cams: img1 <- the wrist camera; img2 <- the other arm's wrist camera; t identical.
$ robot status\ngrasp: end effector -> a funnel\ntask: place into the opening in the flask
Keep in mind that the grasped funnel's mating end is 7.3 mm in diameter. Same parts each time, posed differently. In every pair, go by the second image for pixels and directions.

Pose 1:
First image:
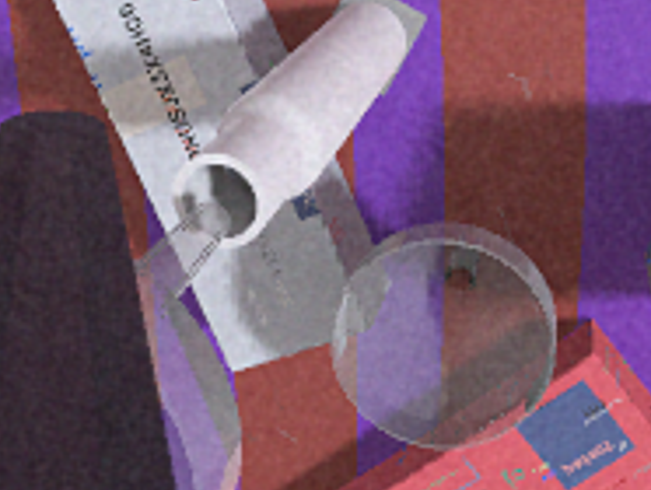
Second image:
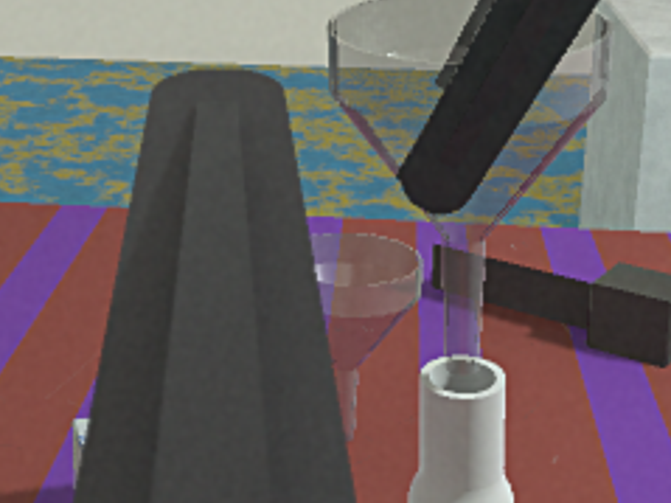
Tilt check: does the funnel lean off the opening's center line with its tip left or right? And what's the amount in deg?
left, 0.1°

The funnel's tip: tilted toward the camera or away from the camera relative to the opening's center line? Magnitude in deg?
away, 0.2°

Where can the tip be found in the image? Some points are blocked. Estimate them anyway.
(461, 366)

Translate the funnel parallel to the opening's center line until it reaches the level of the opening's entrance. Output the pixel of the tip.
(461, 381)

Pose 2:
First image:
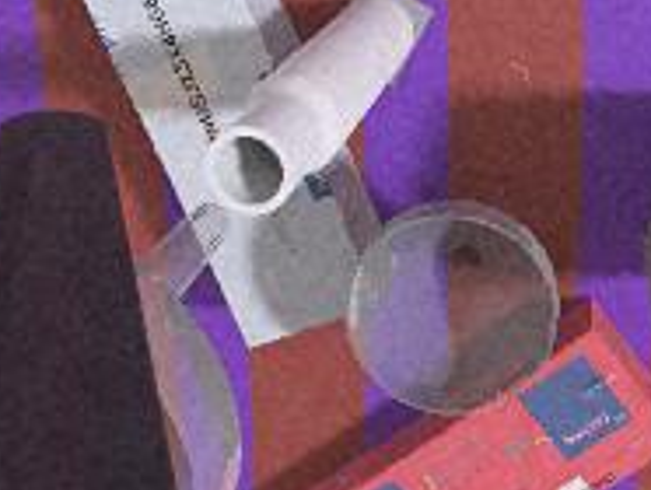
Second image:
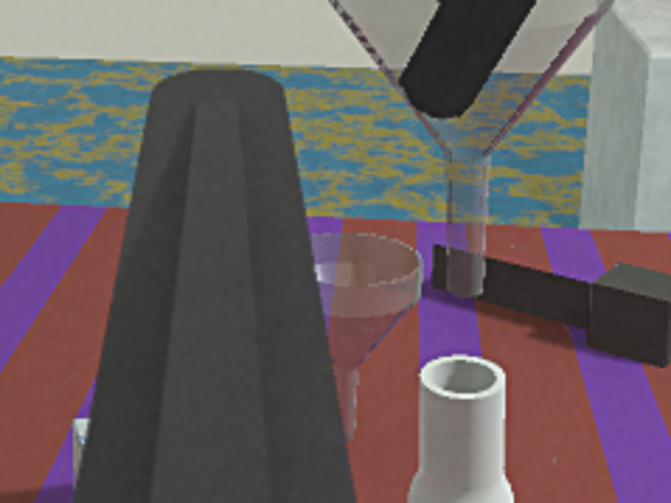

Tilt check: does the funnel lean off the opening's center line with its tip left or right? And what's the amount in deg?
right, 0.1°

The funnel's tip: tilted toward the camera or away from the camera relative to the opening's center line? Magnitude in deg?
away, 0.4°

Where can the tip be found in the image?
(465, 289)

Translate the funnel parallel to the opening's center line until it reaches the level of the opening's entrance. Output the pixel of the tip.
(463, 381)
